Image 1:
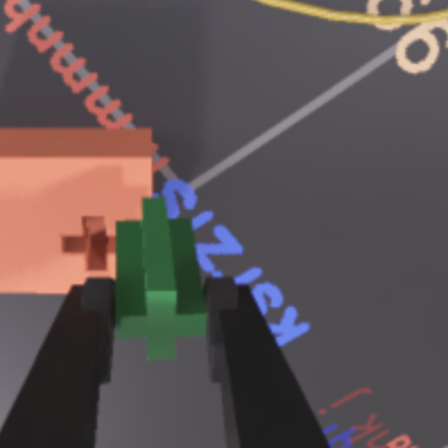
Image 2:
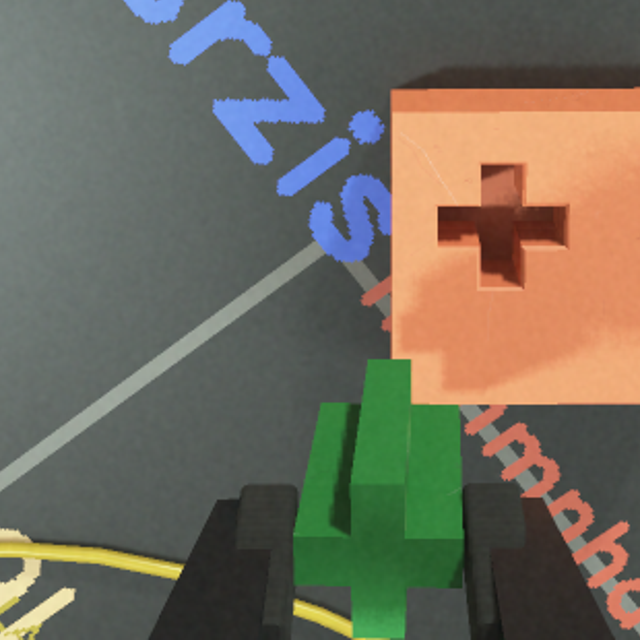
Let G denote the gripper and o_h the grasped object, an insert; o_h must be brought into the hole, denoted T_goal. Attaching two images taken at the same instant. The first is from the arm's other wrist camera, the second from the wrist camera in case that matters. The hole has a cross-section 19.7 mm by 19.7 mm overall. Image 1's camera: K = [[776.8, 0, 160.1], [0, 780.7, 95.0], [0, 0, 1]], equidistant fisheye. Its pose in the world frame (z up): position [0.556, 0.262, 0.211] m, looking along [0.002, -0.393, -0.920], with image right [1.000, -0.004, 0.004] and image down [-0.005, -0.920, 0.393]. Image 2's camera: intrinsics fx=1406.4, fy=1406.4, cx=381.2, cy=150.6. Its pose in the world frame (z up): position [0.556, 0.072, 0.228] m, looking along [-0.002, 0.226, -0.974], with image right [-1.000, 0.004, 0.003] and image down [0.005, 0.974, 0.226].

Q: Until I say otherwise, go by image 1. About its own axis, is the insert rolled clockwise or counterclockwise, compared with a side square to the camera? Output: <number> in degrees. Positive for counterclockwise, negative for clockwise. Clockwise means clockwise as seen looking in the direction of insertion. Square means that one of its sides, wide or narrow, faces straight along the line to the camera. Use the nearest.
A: -3
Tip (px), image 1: (153, 229)
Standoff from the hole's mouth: 24.6 mm
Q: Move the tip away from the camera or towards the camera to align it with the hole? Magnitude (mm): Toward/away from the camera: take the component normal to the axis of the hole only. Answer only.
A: Away, 23.0 mm
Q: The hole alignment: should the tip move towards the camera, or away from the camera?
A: Away
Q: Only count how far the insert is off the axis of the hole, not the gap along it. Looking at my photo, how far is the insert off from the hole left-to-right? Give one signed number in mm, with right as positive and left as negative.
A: +15.6 mm
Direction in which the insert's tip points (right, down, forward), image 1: [-0.05, -0.39, 0.92]
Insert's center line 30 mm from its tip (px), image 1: (159, 302)
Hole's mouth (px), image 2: (501, 227)
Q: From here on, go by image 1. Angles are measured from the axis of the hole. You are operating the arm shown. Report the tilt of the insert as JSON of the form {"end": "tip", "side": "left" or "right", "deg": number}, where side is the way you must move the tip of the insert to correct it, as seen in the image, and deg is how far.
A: {"end": "tip", "side": "right", "deg": 3}
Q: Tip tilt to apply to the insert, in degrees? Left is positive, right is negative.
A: -3°
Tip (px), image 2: (390, 423)
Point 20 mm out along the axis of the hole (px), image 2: (514, 266)
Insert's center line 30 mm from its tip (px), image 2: (381, 526)
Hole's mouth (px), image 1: (95, 245)
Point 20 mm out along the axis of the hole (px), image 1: (90, 285)
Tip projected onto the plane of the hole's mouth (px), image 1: (154, 182)
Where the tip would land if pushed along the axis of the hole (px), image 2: (388, 359)
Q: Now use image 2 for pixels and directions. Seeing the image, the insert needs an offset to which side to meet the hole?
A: The right
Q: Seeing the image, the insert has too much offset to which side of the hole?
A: The left
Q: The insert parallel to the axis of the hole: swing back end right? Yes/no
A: Yes
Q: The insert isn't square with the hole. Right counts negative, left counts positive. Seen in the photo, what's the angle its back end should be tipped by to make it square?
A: -3°
